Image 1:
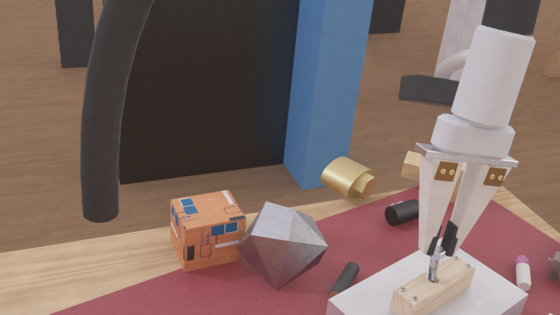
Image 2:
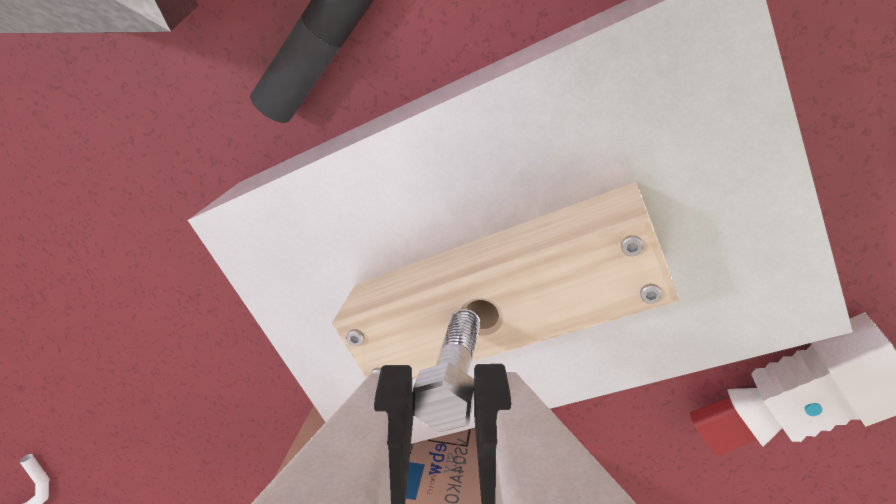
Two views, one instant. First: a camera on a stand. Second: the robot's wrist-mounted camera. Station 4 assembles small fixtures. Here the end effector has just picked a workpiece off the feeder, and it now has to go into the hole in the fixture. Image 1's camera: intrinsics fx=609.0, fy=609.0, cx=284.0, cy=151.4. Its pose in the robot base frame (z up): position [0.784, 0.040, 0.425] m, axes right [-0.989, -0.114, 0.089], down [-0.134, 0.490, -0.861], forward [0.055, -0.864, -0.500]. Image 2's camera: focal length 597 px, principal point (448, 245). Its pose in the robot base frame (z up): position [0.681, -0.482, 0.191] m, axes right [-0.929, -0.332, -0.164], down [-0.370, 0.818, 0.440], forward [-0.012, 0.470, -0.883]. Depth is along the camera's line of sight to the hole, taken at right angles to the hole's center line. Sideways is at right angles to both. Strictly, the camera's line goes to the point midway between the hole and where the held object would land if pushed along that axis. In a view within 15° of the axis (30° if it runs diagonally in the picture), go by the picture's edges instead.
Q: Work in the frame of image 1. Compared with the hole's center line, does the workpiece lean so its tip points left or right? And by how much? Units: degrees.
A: 1° right
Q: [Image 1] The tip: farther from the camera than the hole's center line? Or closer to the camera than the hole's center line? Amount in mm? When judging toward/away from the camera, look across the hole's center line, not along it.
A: 3 mm closer
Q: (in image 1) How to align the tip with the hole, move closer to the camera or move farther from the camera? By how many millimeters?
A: 3 mm farther
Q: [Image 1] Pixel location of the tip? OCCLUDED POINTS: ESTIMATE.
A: (430, 278)
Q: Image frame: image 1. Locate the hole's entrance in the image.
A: (433, 278)
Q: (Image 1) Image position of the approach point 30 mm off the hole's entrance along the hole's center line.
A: (440, 253)
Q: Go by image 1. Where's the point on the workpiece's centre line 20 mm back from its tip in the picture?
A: (434, 261)
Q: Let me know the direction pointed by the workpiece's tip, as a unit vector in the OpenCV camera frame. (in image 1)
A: [-0.07, 0.86, 0.51]
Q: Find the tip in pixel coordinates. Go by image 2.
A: (465, 321)
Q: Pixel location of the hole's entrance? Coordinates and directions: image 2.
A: (481, 317)
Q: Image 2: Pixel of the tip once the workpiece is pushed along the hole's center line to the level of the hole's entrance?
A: (466, 317)
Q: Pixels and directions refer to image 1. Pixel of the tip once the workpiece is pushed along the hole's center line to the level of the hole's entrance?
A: (430, 279)
